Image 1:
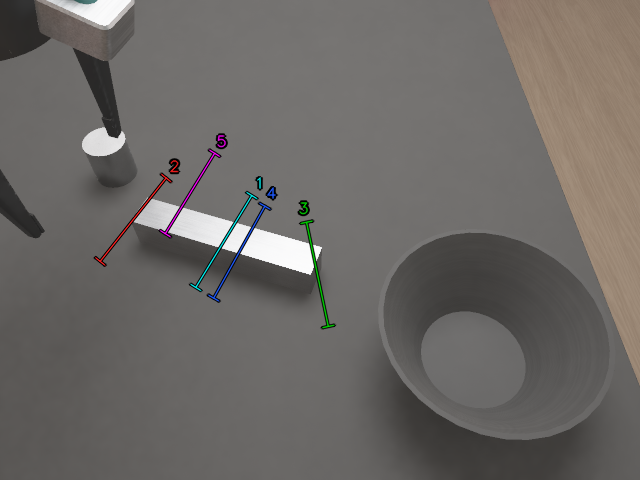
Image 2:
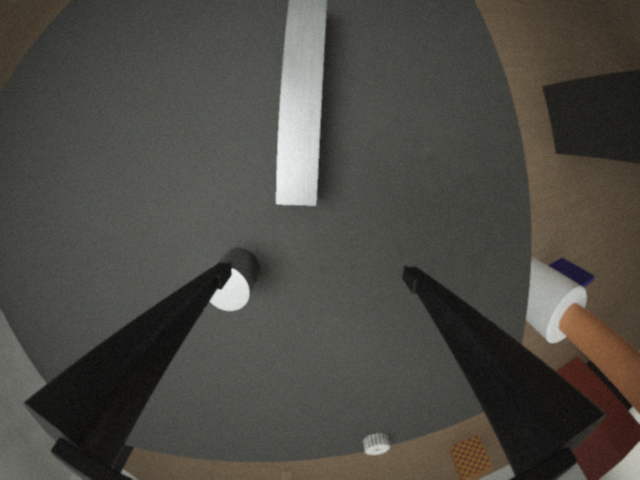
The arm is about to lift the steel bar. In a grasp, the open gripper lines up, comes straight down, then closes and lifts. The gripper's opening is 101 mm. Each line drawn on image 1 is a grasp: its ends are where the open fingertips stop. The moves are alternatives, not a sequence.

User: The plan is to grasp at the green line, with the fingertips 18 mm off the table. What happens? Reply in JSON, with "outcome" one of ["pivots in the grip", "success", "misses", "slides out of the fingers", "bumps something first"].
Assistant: {"outcome": "slides out of the fingers"}

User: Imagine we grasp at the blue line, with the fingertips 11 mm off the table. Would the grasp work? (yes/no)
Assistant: yes

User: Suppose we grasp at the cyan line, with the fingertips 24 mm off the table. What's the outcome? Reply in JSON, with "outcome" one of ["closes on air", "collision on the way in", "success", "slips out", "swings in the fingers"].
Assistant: {"outcome": "success"}
